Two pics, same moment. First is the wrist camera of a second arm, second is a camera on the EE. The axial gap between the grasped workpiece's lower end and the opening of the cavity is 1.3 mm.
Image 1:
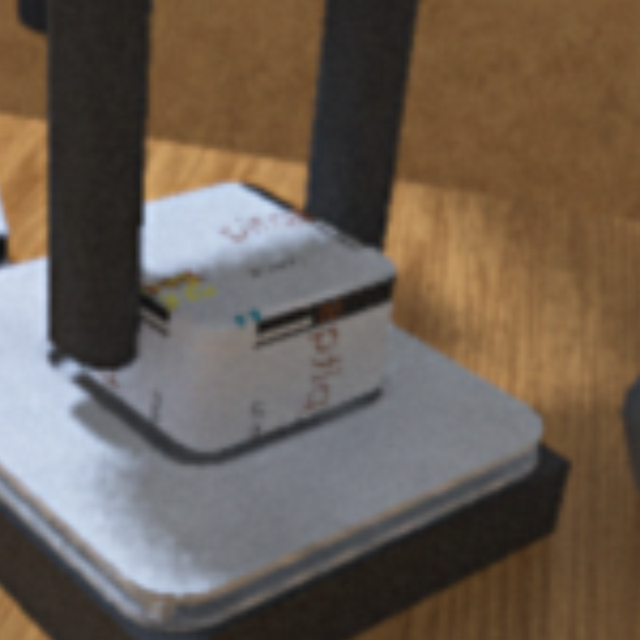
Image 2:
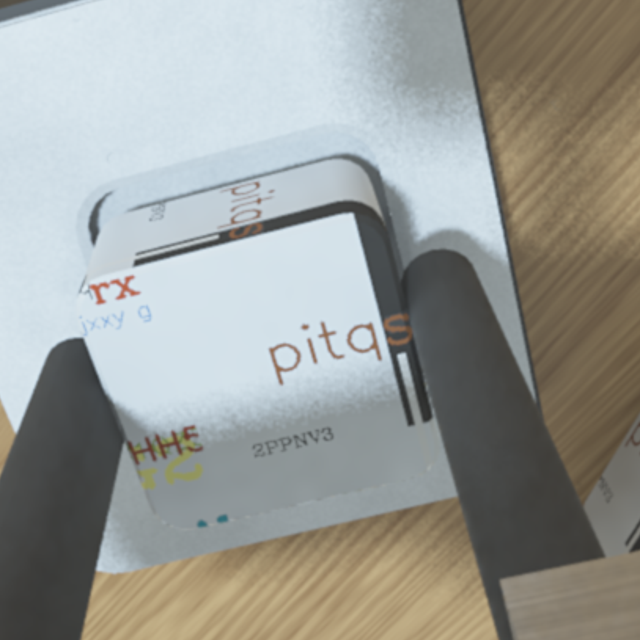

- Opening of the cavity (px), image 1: (214, 367)
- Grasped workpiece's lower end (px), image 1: (219, 366)
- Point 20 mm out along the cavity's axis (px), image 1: (222, 277)
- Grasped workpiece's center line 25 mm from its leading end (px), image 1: (229, 251)
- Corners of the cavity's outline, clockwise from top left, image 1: (31, 345), (233, 284), (399, 390), (191, 471)
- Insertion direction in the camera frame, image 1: [-0.09, 0.86, 0.50]
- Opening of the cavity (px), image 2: (260, 295)
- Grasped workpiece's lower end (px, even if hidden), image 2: (261, 307)
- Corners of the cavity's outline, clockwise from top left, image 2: (74, 201), (368, 123), (431, 380), (164, 445)
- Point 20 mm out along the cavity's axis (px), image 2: (262, 350)
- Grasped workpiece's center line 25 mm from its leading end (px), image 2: (263, 381)
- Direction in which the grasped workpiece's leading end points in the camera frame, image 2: [-0.02, -0.38, 0.93]
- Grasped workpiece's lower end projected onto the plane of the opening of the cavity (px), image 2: (261, 303)
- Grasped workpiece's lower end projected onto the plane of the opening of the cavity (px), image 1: (219, 371)
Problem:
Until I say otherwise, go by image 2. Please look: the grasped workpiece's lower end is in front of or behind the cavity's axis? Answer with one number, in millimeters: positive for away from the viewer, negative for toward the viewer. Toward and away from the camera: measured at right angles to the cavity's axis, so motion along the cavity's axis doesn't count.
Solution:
+1.8
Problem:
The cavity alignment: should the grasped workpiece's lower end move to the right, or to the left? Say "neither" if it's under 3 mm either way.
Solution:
neither
